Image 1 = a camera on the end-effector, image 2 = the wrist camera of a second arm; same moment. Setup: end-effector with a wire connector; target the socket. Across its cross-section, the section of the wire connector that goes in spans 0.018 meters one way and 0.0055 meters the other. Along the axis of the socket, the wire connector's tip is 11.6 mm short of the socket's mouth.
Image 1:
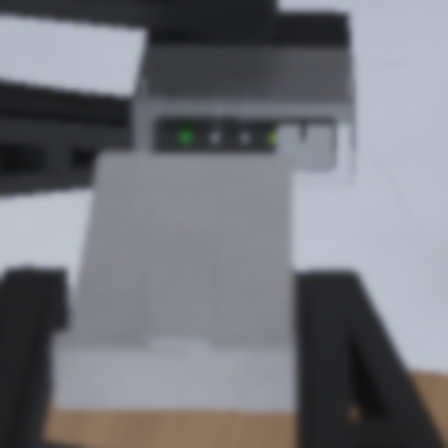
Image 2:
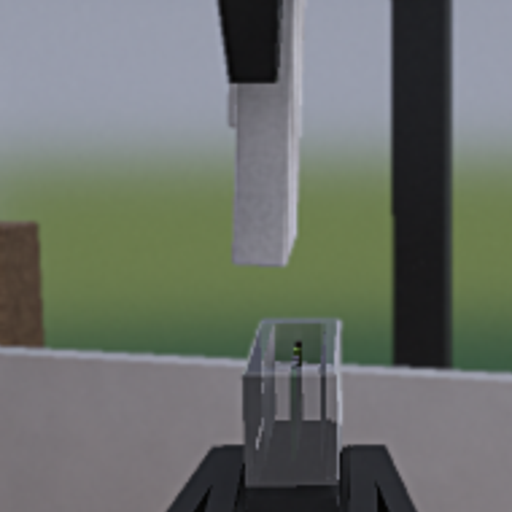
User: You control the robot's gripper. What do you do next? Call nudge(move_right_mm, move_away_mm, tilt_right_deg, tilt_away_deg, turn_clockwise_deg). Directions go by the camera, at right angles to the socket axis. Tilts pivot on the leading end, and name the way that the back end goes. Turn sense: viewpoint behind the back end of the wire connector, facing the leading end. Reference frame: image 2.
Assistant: nudge(3.0, 4.0, -3, 0, 0)

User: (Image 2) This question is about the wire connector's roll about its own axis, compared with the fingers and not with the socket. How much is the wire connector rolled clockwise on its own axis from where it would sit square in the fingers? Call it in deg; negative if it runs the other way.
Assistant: 0

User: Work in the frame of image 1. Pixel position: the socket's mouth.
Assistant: [244, 144]

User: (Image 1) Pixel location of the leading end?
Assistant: [196, 177]

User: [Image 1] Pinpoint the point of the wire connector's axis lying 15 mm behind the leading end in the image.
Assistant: [188, 272]

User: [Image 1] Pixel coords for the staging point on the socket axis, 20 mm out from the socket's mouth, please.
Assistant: [238, 250]

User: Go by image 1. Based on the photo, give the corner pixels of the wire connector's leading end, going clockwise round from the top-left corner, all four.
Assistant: [98, 151], [292, 152], [291, 202], [101, 201]

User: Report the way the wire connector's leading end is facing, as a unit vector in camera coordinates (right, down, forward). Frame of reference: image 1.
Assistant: [-0.02, -0.47, 0.88]

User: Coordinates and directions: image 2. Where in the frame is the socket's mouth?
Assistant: [295, 343]

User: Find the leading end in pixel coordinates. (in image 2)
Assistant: [265, 250]

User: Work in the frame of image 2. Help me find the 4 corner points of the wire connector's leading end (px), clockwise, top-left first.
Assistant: [248, 234], [295, 237], [286, 268], [231, 265]

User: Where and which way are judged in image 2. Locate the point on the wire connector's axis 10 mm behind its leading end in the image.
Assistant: [269, 157]

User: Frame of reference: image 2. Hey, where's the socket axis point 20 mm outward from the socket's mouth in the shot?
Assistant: [291, 167]

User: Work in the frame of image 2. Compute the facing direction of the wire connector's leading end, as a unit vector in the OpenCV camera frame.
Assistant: [-0.06, 0.98, 0.21]

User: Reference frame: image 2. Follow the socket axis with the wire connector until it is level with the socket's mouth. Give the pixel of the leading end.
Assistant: [268, 353]

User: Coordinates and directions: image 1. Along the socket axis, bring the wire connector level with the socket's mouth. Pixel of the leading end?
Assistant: [202, 120]

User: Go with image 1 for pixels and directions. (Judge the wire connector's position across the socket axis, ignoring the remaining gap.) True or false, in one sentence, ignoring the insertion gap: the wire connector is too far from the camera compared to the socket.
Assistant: False, it is not too far from the camera.

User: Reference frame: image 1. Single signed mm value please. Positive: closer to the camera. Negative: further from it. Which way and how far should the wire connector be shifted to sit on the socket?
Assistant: -2.4

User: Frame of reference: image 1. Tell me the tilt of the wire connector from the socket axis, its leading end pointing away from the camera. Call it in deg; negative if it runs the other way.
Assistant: -3

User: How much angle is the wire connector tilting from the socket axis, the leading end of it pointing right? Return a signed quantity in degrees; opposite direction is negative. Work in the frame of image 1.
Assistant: -1
